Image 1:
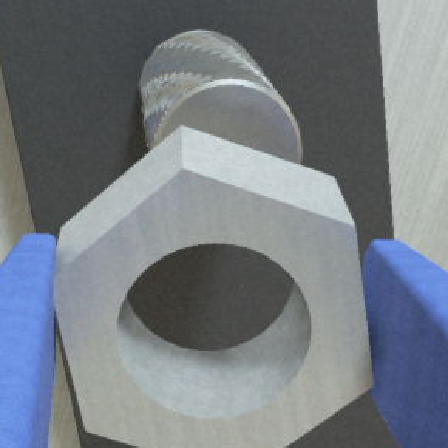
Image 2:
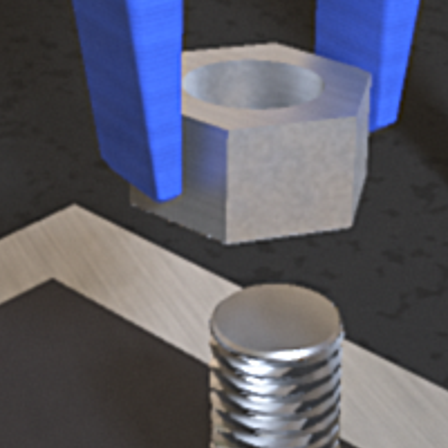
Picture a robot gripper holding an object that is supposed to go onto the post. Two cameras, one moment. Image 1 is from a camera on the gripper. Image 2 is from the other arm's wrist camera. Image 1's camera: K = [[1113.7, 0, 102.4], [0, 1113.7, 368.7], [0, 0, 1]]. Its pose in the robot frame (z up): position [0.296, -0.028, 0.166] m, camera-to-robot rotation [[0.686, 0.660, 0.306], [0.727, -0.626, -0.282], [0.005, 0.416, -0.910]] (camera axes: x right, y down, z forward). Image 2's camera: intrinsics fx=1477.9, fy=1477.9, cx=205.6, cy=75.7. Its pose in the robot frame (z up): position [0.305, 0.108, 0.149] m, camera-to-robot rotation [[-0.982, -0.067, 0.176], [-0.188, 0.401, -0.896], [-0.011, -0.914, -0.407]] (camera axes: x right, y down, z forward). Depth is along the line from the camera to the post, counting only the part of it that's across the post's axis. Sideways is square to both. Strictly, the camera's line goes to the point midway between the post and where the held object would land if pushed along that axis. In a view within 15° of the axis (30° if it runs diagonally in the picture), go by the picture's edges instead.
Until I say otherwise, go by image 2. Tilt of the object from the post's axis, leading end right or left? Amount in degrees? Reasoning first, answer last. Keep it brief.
Leading end at (250, 191)
10 mm back along its center line: (252, 112)
If it were straight, that would be at (251, 114)
The difference has a component of 1.7 px right
At about 8.62 px/mm, that's 1.7 / 8.62 = 0.2 mm
Its tail end leans asin(0.2 / 10) = 1° that way, so its leading end points left
Answer: left, 1 degree
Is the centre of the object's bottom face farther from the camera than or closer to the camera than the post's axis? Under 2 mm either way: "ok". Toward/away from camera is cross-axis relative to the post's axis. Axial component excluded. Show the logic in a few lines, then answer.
Image 2: leading end at (250, 191), post at (276, 317)
Image 1: leading end at (208, 273), post at (227, 155)
Let g be the gap along the axis, d the offset away from image 2's camera, and s the offset to the right in image 2
s ≈ -3.1 mm
In image 2 it looks 14.7 mm out along the axis: 0.84 g + 0.55 d + 0.01 s = 14.7
In image 1 it looks -6.2 mm across the axis (right is positive): -0.9 d - 0.44 s = -6.2
Solving: g = 12.0 mm, d = 8.4 mm
Answer: farther
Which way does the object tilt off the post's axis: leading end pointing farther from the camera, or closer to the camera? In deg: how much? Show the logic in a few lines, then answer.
Leading end at (250, 191)
10 mm back along its center line: (252, 112)
If it were straight, that would be at (251, 114)
The difference has a component of 2.6 px farther from the camera
At about 3.7 px/mm, that's 2.6 / 3.7 = 0.7 mm
Its tail end leans asin(0.7 / 10) = 4° that way, so its leading end points closer to the camera
Answer: closer, 4 degrees
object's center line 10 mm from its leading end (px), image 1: (212, 316)
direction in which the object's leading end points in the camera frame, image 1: [0.05, -0.45, 0.89]
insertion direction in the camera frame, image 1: [-0.01, -0.42, 0.91]
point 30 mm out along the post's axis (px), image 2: (278, 83)
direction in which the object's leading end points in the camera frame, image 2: [-0.01, 0.94, 0.34]
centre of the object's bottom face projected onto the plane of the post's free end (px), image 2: (250, 278)
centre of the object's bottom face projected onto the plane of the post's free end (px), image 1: (198, 235)
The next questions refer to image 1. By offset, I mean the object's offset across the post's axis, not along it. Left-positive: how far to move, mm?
-5.5 mm
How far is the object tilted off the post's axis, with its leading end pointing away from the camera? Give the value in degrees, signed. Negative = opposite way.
-1
